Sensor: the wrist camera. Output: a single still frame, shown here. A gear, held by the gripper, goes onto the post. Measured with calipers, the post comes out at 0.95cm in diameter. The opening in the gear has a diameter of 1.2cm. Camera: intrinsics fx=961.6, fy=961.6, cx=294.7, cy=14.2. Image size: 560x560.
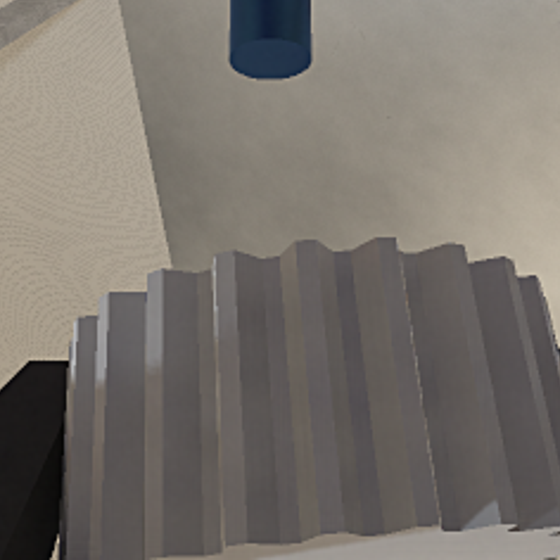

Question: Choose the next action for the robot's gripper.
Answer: Swing the gear's rear end 4 degrees left and 4 degrees away from the camera, pivoting on its leading end. Shift the gear 3.7 mm left. Then push it straight on.
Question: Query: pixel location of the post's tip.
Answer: [270, 60]
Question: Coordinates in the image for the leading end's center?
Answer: [309, 332]
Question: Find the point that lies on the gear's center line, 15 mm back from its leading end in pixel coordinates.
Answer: [325, 502]
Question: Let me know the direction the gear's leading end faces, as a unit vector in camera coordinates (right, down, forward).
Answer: [-0.08, -0.81, 0.58]
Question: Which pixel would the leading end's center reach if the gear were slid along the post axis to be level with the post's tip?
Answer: [302, 59]
